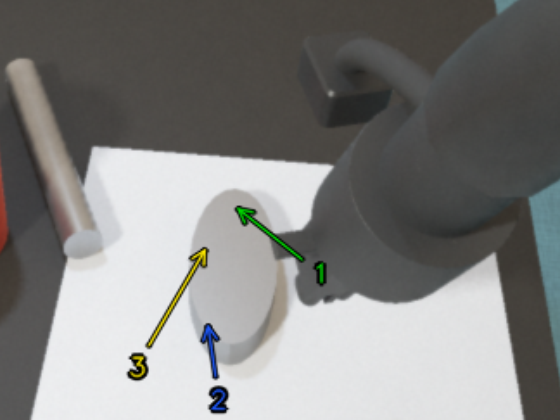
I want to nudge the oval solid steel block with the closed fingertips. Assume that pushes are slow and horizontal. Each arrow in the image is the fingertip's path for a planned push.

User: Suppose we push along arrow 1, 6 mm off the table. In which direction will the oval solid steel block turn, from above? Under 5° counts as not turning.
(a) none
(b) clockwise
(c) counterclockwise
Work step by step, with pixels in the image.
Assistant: The push goes from [302, 259] to [238, 209].
In the image, it goes mostly left.
The center of mass is at [232, 271]. Projected to the push's height, it's at [231, 275].
The push's line passes above the center of mass.
Pushing left, above the center of mass, turns it counterclockwise.
Answer: c
